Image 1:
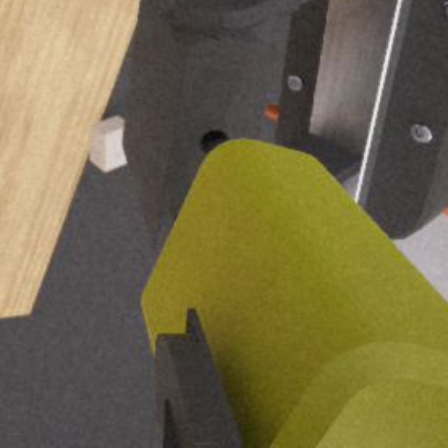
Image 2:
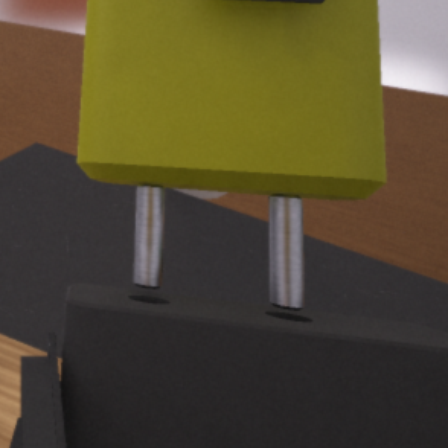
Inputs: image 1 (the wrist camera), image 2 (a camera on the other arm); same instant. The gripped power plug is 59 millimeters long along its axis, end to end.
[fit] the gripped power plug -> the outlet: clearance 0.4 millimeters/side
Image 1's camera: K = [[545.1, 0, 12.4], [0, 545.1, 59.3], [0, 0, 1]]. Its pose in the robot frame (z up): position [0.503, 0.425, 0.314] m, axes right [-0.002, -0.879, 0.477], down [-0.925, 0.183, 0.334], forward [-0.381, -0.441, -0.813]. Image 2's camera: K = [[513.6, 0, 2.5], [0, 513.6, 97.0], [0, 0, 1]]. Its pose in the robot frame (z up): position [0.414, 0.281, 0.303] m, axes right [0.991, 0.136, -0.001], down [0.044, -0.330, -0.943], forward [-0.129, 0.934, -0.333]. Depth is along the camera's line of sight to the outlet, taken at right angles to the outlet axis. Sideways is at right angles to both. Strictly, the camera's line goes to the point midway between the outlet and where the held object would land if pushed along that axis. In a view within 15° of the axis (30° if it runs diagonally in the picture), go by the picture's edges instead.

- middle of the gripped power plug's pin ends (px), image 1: (199, 185)
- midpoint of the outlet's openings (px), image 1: (206, 182)
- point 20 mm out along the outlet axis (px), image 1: (240, 248)
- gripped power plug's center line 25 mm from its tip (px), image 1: (242, 274)
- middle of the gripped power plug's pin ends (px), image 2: (213, 296)
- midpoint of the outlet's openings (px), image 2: (217, 307)
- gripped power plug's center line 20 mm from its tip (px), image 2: (215, 161)
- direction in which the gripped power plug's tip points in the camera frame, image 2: [-0.09, 0.98, -0.18]
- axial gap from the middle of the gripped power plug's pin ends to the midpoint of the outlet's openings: 1 mm
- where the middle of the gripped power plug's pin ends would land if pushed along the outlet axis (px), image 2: (213, 305)
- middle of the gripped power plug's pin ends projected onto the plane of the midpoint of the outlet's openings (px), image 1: (197, 182)
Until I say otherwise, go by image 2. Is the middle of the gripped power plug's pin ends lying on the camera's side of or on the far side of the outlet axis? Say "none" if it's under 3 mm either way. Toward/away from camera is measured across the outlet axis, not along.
none
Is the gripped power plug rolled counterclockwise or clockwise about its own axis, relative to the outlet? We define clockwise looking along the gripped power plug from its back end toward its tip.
clockwise
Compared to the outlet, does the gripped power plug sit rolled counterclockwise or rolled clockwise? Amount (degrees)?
12.7° clockwise
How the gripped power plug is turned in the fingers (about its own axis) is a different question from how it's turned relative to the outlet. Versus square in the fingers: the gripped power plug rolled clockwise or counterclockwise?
clockwise
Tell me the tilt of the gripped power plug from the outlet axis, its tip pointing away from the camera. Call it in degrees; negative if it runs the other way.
0.0
